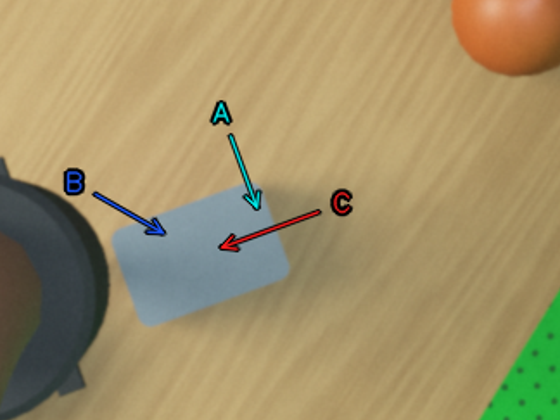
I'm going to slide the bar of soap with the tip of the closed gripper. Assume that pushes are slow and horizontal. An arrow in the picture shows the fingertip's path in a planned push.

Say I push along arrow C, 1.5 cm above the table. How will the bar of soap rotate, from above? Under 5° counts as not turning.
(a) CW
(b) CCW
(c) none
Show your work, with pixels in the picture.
The push goes from (318, 212) to (222, 247).
In the picture, it goes mostly left.
The center of mass is at (199, 253).
The push's line passes through the center of mass.
Pushing left, through the center of mass, slides it with almost no turn.
Answer: c
